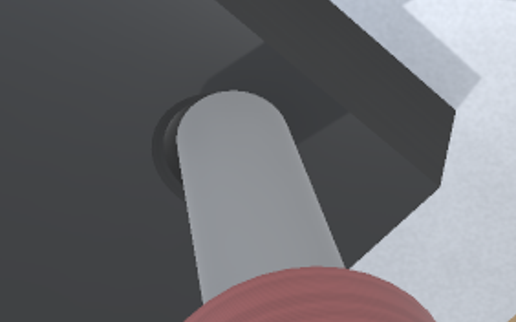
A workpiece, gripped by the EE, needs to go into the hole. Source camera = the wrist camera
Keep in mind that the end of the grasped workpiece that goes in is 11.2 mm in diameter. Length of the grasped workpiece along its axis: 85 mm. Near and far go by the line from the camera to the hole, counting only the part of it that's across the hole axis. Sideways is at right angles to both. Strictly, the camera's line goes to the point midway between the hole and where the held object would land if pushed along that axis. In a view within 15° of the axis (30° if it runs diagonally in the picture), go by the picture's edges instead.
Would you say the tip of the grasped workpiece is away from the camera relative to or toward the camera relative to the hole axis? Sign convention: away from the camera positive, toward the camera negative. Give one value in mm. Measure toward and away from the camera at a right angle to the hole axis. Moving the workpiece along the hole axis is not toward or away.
-4

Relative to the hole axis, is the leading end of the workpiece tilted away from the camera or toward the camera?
away

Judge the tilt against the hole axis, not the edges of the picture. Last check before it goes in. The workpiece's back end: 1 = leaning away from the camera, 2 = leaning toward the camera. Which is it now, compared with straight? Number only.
2

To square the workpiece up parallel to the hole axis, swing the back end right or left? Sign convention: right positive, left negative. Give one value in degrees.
-12

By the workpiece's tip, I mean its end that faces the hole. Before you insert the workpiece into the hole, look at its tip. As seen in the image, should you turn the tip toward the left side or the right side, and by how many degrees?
The right side, 12 degrees

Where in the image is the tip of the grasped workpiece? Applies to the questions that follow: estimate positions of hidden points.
(233, 136)

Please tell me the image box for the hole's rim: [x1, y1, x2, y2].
[161, 101, 289, 208]

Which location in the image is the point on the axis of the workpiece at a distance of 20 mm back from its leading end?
(250, 196)

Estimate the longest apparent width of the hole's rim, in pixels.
130 px

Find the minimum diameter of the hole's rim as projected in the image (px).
105 px

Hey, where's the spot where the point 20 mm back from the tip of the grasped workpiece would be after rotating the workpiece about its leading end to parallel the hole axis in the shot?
(186, 217)

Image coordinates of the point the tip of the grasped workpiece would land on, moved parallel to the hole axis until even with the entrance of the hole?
(239, 124)
